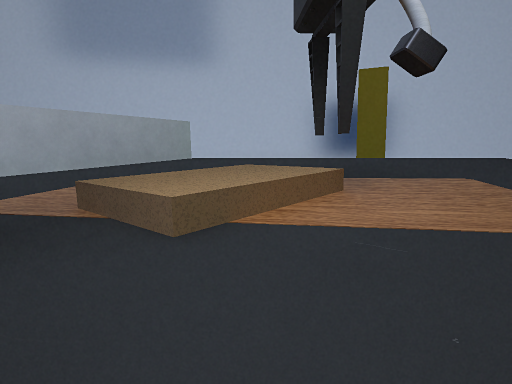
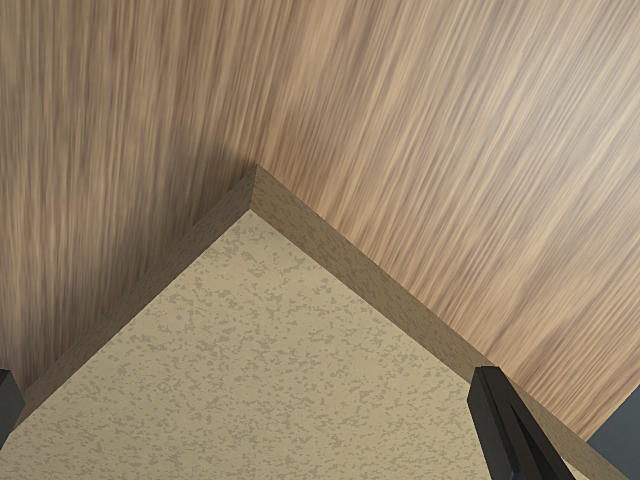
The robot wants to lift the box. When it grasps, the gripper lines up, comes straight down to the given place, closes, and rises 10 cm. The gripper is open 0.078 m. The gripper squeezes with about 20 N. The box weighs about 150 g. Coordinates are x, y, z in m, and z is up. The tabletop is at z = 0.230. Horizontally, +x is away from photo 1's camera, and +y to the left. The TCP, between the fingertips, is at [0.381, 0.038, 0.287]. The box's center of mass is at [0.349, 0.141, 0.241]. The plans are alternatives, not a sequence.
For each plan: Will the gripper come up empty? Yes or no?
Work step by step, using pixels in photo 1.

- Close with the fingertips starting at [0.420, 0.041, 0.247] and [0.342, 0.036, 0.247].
Open fingertips: [319, 171] and [341, 179]
Their height above the table: 0.017 m
Way in: clear.
The fingers overlap it by 0.006 m from their tips.
They meet a corner or a slope.
That's too steep for friction to hold.
Answer: Yes

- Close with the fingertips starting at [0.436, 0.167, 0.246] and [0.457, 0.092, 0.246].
Open fingertips: [209, 173] and [272, 170]
Their height above the table: 0.016 m
Way in: clear.
The fingers overlap it by 0.007 m from their tips.
They meet a corner or a slope.
That's too steep for friction to hold.
Answer: Yes
